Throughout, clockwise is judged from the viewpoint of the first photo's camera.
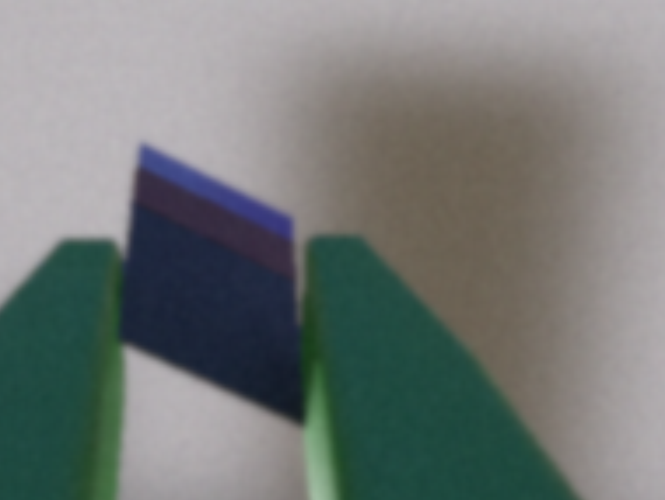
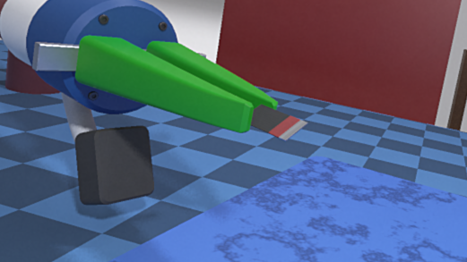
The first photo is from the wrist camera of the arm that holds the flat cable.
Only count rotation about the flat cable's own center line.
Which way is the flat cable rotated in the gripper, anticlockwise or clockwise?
clockwise
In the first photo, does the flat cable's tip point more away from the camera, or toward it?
away
